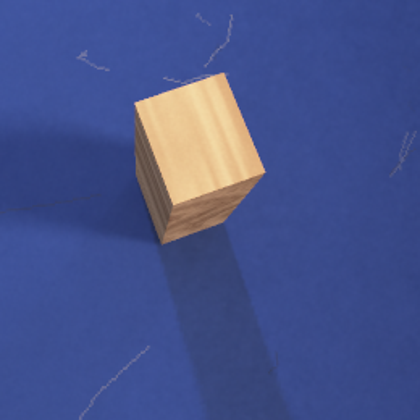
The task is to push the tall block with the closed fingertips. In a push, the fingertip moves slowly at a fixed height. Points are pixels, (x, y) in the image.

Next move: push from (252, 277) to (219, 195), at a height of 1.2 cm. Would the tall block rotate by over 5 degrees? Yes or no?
Yes

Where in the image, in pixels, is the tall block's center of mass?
(187, 173)
